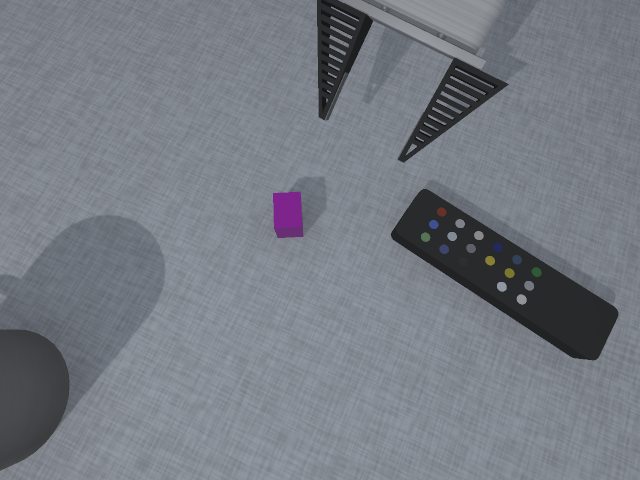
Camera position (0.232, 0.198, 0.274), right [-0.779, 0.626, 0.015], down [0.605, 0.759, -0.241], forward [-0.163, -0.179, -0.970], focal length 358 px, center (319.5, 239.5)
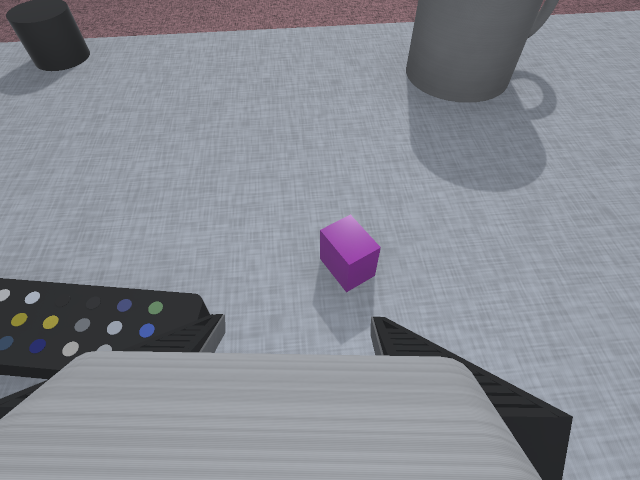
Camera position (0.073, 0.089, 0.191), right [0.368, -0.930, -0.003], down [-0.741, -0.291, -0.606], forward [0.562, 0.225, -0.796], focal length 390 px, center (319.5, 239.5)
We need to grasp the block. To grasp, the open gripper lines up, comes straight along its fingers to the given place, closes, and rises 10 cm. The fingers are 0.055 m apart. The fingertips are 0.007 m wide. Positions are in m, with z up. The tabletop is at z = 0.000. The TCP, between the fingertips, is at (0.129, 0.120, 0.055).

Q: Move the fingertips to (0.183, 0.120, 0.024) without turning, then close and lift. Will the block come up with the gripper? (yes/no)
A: no

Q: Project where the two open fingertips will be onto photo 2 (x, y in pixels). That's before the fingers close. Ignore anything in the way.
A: (290, 259) and (396, 260)

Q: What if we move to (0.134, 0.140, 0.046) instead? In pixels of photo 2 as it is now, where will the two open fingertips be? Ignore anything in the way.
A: (194, 306) and (327, 308)

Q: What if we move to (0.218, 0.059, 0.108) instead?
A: (468, 104) and (621, 105)
